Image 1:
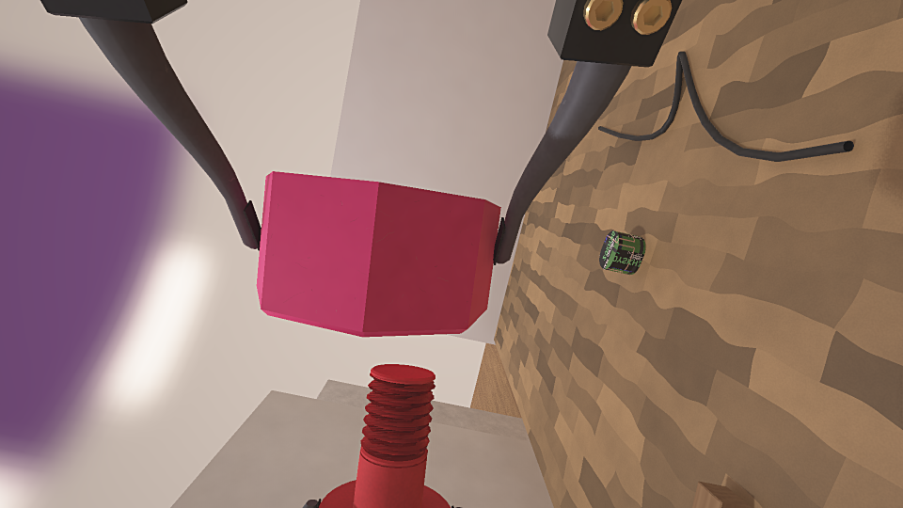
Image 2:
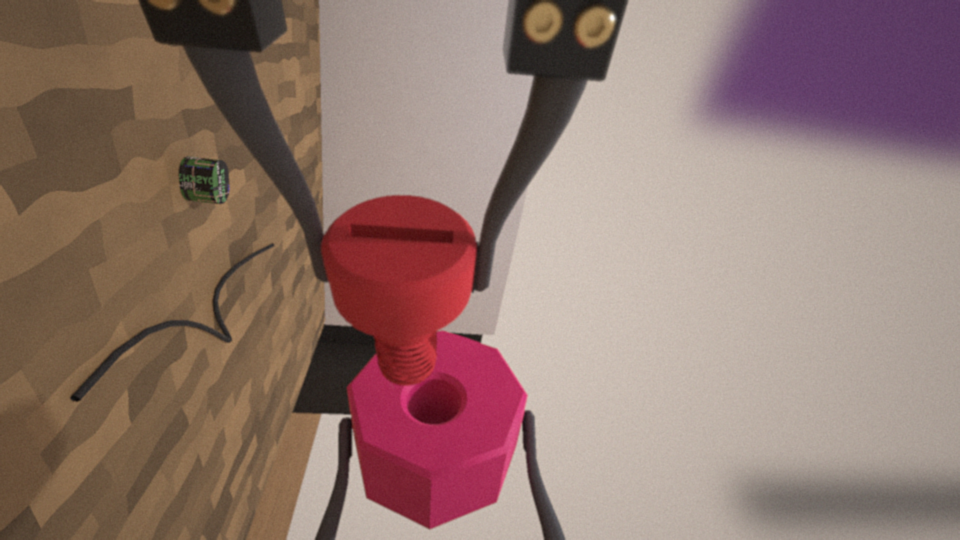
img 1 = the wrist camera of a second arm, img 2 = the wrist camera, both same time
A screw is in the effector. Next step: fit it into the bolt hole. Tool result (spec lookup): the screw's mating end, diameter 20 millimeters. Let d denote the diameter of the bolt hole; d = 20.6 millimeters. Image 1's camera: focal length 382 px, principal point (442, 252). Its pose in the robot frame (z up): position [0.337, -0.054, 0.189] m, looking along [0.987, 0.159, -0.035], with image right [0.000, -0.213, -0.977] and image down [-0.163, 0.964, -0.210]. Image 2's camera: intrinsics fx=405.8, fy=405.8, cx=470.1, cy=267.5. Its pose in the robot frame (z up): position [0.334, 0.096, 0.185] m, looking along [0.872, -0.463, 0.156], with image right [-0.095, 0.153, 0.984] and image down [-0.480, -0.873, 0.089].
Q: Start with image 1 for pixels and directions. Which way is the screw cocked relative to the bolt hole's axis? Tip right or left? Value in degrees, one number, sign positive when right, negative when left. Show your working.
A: Tip at (403, 370)
30 mm back along its center line: (391, 477)
If it were straight, that would be at (392, 466)
The difference has a component of 0.7 px left
At about 3.41 px/mm, that's 0.7 / 3.41 = 0.2 mm
Its back end leans asin(0.2 / 30) = 0° that way
=> 0
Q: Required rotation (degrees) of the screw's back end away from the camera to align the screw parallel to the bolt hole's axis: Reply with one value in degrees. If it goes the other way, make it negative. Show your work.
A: Tip at (403, 370)
30 mm back along its center line: (391, 477)
If it were straight, that would be at (392, 466)
The difference has a component of 12.5 px closer to the camera
At about 2.26 px/mm, that's 12.5 / 2.26 = 5.5 mm
Its back end leans asin(5.5 / 30) = 11° that way, so its tip points farther from the camera
=> +11
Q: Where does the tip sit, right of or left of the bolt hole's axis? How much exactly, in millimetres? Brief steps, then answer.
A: Tip at (403, 370), bolt hole at (378, 306)
Gap along the axis ≈ 18.3 mm
Pushed straight in, it lands at (410, 310)
Its miss has a component of 32.9 px right
Scale that way ≈ 3.46 px/mm
Offset = 32.9 / 3.46 = 9.5 mm
=> Right, 9.5 mm
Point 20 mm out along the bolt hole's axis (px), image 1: (370, 373)
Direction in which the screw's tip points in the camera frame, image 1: [0.11, -0.99, 0.10]
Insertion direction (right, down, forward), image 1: [0.12, -0.99, -0.08]
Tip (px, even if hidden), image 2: (407, 361)
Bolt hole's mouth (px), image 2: (434, 397)
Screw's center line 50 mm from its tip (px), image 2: (401, 252)
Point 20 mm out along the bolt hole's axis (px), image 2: (435, 358)
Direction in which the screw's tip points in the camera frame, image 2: [-0.08, 0.72, 0.69]
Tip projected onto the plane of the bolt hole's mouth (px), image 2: (408, 396)
